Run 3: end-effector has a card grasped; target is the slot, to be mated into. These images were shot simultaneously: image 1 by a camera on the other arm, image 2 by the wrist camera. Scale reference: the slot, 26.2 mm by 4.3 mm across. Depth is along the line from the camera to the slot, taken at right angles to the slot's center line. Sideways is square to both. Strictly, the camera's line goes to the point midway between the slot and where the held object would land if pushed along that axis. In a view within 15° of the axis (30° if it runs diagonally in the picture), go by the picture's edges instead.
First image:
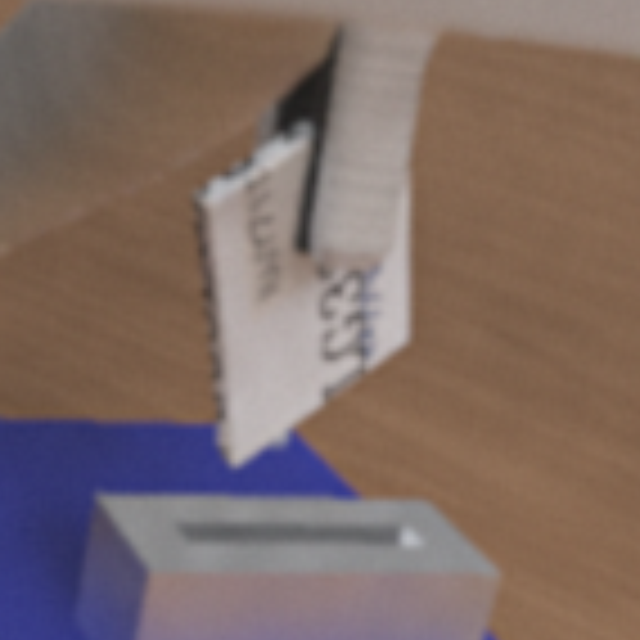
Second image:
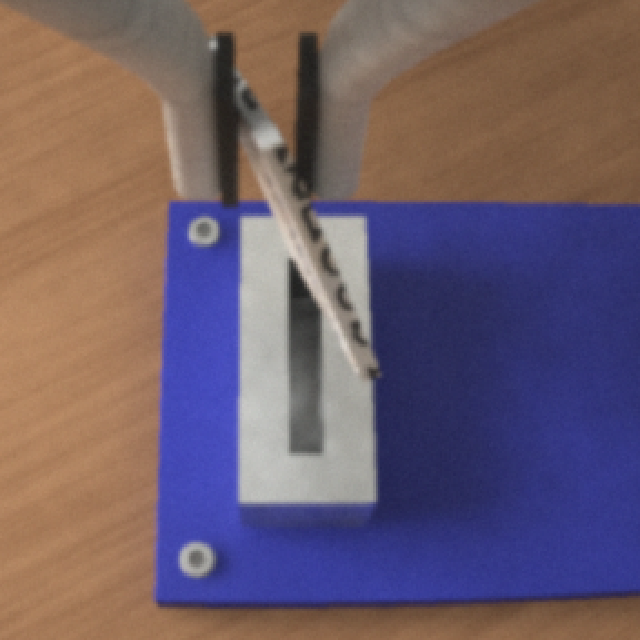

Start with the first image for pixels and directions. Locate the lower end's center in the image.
(317, 397)

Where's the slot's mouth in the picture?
(301, 533)

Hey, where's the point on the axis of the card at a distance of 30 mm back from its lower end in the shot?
(304, 151)

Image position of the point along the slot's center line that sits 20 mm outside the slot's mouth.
(341, 341)

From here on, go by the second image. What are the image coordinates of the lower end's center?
(334, 313)

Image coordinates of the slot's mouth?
(305, 352)

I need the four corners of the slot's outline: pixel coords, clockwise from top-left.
(287, 257), (320, 257), (324, 454), (288, 454)

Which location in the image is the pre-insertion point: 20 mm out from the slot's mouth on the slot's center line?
(311, 287)

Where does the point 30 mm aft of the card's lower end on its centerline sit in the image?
(243, 102)

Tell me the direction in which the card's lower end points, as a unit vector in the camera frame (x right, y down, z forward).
[0.33, 0.69, 0.64]

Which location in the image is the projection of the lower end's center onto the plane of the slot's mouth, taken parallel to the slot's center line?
(328, 354)

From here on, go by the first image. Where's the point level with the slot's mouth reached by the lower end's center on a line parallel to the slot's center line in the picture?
(291, 520)

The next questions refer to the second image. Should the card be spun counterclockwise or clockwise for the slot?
Clockwise

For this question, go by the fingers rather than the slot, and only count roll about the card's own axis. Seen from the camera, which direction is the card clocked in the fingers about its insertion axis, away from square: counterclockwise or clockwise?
counterclockwise

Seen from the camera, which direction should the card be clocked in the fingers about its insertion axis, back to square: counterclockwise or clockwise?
clockwise

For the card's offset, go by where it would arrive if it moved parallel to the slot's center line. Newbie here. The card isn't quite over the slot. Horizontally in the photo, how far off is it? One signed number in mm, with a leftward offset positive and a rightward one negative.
-3 mm

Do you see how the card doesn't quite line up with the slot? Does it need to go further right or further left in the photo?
It needs to go further left.

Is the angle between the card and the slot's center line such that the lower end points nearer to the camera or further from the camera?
nearer

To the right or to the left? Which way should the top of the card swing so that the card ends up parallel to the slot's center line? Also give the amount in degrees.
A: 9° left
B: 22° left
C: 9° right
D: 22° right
D

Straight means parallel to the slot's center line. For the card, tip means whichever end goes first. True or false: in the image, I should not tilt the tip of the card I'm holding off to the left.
False
